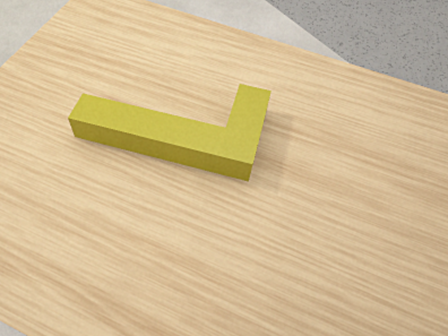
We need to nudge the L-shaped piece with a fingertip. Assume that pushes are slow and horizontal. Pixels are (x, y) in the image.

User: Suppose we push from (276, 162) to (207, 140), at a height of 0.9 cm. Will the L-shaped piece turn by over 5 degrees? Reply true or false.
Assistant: false
